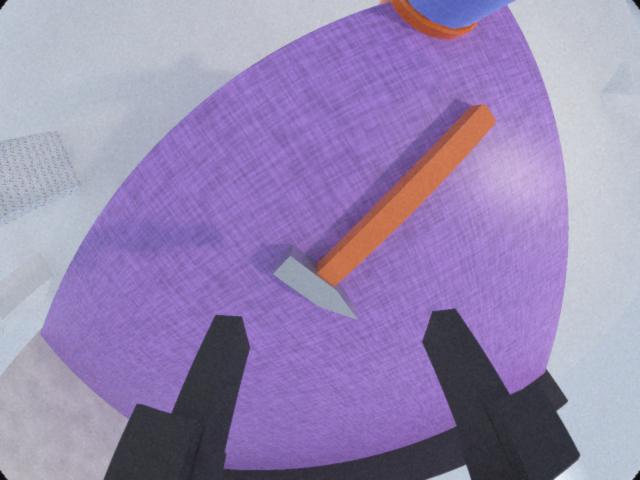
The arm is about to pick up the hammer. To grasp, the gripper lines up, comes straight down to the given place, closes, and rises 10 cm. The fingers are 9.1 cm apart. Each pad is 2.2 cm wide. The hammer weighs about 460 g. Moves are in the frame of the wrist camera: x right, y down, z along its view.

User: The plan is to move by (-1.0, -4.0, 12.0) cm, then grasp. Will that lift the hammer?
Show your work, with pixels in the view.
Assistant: Open fingertips: (272, 245) and (366, 245)
Their height above the table: 0.5 cm
Way in: a finger hits the hammer at (371, 241).
Answer: No
